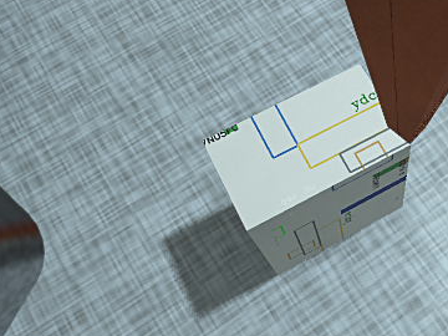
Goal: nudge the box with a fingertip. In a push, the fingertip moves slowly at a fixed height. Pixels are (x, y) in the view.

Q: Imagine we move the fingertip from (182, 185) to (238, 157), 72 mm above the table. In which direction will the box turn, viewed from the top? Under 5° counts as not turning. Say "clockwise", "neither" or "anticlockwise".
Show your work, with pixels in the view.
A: In the view, it goes mostly right.
The center of mass is at (315, 177). Projected to the push's height, it's at (310, 160).
The push's line passes above the center of mass.
Pushing right, above the center of mass, turns it clockwise.
Answer: clockwise
